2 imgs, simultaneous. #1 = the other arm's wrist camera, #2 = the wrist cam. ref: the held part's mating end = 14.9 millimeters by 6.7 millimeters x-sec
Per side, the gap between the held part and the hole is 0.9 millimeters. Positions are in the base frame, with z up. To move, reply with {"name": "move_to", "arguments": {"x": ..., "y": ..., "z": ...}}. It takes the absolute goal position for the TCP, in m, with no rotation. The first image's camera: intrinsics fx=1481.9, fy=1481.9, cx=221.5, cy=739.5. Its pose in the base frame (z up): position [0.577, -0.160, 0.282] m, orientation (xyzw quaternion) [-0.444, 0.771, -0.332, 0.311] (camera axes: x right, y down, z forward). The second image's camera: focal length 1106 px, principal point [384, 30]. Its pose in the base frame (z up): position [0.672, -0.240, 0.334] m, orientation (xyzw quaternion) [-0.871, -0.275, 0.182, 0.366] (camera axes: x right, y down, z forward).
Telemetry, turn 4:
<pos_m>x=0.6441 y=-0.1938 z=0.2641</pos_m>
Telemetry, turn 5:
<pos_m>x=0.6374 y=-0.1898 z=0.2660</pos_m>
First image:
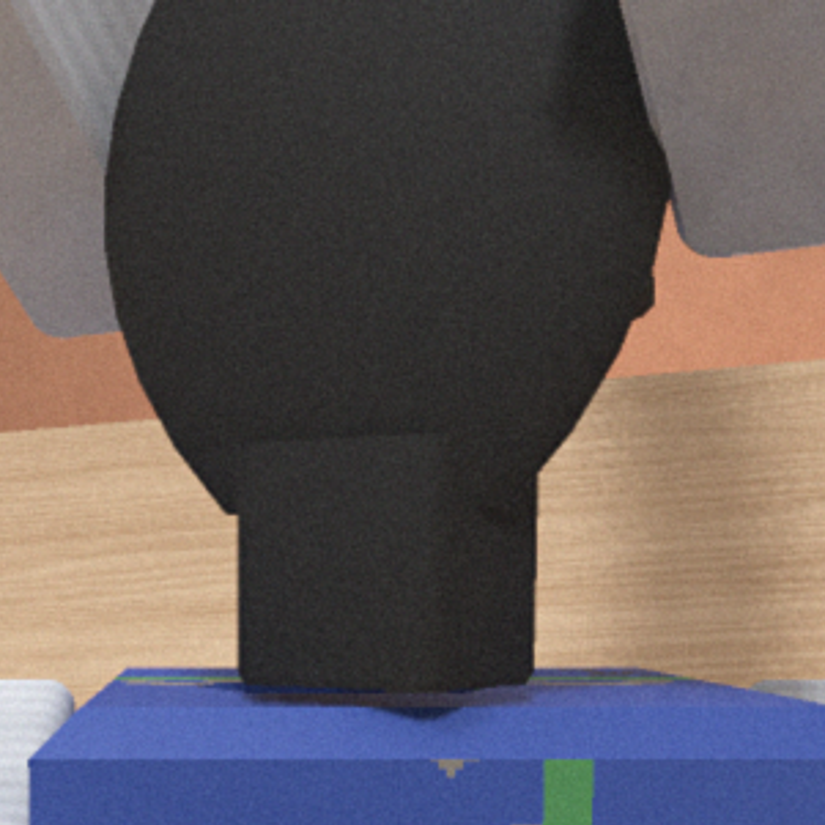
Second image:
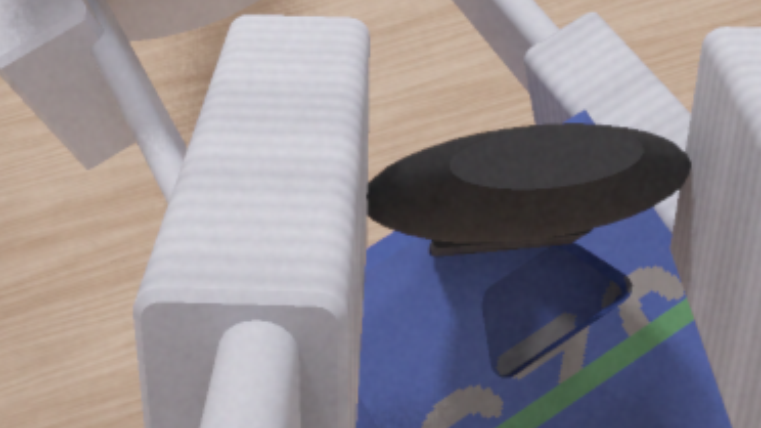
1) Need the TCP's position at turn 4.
x=0.6441 y=-0.1938 z=0.2641

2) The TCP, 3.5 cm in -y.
{"name": "move_to", "arguments": {"x": 0.6374, "y": -0.2248, "z": 0.2660}}
